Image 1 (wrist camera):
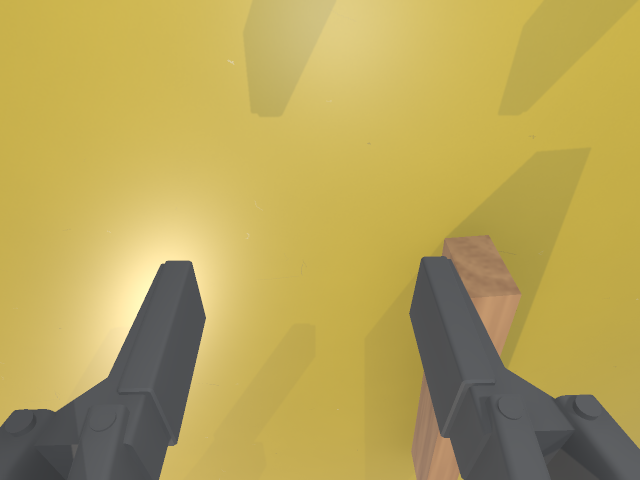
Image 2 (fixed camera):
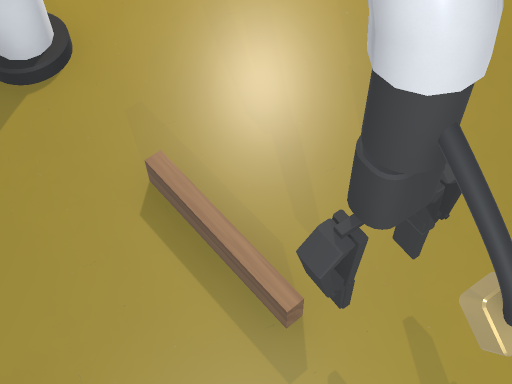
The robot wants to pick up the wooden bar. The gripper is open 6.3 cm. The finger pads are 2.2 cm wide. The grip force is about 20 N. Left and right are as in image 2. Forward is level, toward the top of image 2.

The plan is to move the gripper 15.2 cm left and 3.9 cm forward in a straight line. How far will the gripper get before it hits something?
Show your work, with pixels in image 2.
Path of the gripper's tip: (371, 270) to (178, 228)
Height above the table: 4.0 cm to 4.0 cm
Nothing is in the way.
Answer: All the way
